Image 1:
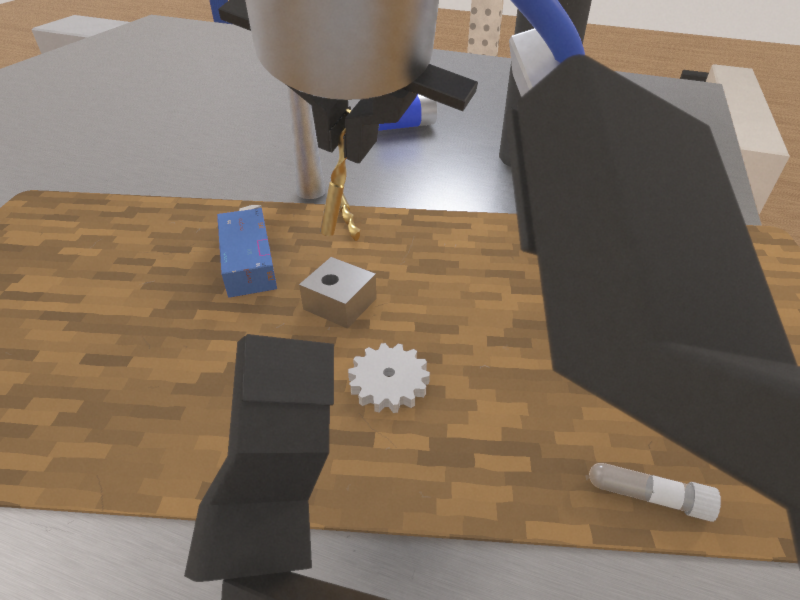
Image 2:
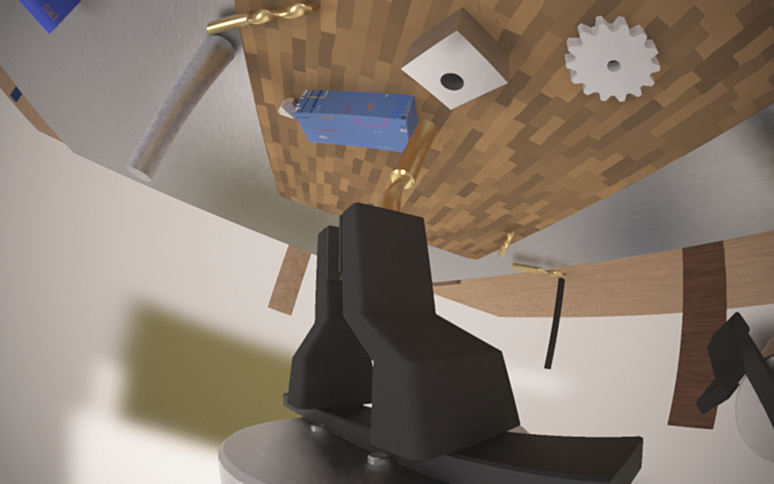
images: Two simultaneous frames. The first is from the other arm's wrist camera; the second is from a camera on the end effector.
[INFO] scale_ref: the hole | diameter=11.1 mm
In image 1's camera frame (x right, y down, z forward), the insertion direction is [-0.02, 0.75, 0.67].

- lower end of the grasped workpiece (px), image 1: (326, 233)
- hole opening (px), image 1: (330, 279)
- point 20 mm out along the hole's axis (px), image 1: (327, 254)
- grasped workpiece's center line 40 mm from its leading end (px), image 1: (339, 170)
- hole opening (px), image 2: (452, 81)
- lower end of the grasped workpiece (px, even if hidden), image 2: (427, 127)
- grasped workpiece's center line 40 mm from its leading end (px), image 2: (394, 196)
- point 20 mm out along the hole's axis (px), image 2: (445, 112)
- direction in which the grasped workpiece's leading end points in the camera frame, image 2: [0.35, -0.77, 0.53]
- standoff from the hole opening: 0.031 m
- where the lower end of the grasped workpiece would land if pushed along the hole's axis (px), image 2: (440, 77)
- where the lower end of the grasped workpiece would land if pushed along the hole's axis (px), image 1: (331, 274)
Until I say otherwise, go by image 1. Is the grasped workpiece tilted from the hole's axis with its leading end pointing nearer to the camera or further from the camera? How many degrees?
nearer, 5.3 degrees
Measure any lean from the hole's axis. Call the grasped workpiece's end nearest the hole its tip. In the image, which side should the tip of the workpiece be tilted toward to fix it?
Right
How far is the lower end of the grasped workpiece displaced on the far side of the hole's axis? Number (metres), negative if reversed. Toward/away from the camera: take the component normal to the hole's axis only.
0.005
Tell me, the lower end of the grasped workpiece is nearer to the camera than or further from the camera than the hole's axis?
further
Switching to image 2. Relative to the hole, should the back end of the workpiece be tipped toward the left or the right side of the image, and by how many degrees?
Toward the right side, 6.2 degrees
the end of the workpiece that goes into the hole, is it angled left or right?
right
